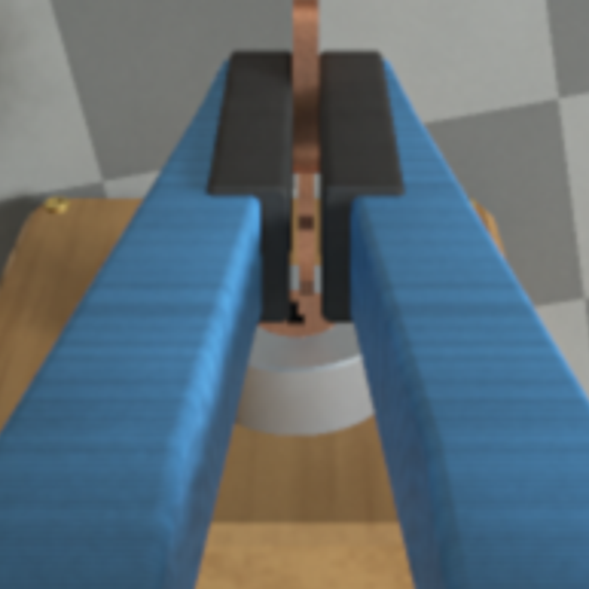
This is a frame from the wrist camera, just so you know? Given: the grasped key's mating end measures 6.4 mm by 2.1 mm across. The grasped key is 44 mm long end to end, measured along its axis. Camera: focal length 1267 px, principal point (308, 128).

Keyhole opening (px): (296, 312)
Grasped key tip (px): (306, 312)
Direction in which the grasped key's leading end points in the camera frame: [0.00, 0.98, 0.17]
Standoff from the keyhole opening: 2.3 mm
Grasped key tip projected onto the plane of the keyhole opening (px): (306, 327)
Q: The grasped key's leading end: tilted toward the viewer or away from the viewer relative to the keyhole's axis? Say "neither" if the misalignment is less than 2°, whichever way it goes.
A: Toward
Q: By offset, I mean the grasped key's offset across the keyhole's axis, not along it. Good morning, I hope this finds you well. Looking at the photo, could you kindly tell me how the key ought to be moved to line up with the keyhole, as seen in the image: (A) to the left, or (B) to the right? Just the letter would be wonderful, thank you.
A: A
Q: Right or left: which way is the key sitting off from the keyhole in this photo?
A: right
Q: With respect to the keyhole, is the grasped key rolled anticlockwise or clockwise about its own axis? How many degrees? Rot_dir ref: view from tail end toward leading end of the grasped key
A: Hard to tell from this view: probably between 8° clockwise and 21° anticlockwise. I'd look again from closer, or from another side.
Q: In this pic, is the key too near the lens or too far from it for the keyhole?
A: Too near
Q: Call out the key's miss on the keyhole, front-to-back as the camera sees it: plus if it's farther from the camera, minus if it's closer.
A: -3.8 mm
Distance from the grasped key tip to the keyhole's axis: 4.1 mm
